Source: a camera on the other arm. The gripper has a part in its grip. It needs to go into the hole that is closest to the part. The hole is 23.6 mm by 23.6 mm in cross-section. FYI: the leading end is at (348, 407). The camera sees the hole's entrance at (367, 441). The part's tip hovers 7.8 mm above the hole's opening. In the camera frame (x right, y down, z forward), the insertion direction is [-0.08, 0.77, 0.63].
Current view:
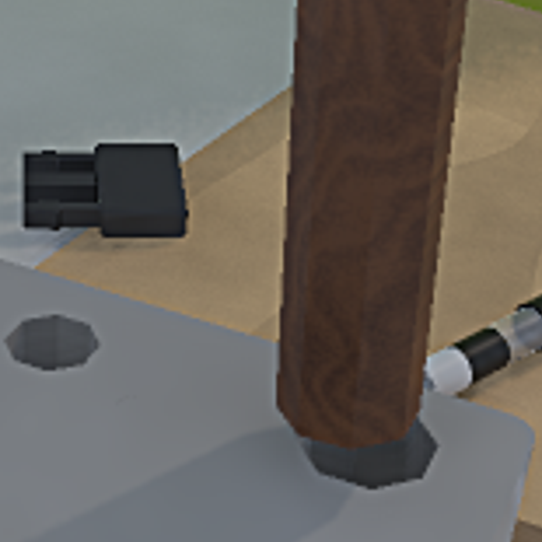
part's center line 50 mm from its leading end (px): (370, 138)
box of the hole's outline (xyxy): [298, 398, 436, 487]
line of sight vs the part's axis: 57°
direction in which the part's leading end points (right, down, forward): [-0.05, 0.83, 0.56]
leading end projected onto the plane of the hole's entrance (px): (343, 442)
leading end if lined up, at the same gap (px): (372, 407)

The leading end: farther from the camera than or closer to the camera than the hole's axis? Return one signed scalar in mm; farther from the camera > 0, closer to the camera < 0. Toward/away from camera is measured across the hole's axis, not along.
-1.1

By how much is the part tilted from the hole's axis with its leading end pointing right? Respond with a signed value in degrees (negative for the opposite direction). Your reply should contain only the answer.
3

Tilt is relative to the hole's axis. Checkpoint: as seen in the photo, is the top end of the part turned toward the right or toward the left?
left

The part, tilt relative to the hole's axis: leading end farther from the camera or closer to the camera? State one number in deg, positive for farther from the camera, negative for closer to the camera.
-5

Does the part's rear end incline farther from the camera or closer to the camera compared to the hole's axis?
farther
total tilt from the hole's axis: 6°
